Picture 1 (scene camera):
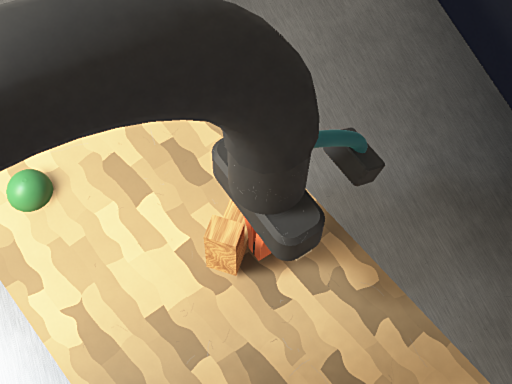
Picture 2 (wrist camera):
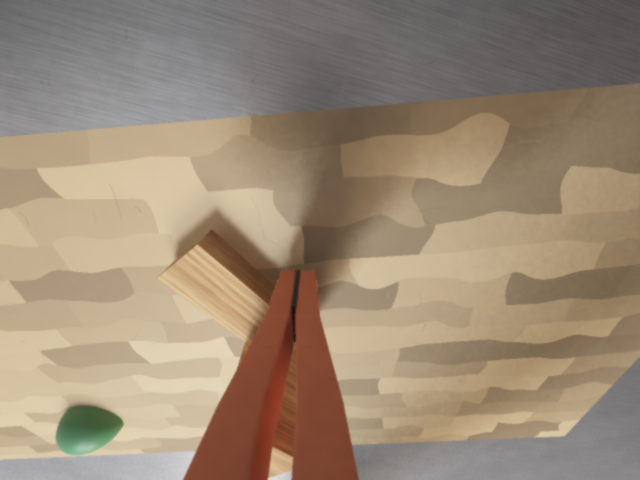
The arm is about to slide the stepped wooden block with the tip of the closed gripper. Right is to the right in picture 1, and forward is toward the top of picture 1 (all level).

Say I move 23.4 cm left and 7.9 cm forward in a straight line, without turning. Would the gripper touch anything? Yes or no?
Yes
